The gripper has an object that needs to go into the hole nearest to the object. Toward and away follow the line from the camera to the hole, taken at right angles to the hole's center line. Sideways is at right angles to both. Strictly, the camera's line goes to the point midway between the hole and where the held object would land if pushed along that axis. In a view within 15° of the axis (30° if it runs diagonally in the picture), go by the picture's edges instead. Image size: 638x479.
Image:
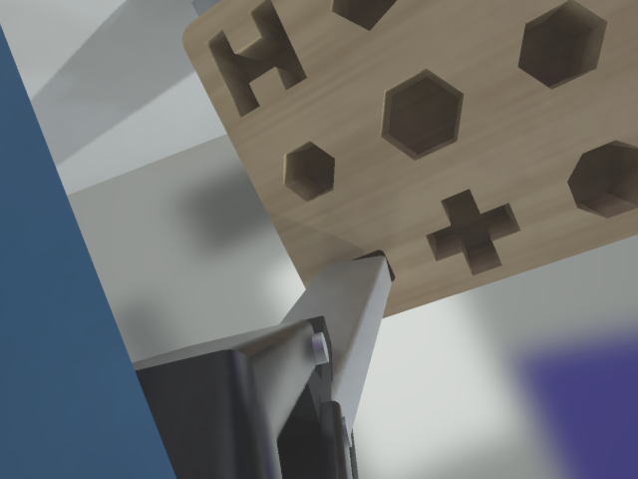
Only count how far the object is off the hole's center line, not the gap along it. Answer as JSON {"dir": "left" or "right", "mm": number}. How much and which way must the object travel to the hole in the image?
{"dir": "right", "mm": 0.9}
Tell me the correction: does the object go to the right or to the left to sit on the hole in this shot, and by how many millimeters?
To the right, 0.9 millimeters
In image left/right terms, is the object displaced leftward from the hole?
Yes
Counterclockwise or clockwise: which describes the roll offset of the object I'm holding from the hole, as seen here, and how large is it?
Clockwise, 12°.
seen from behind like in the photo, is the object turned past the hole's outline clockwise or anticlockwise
clockwise
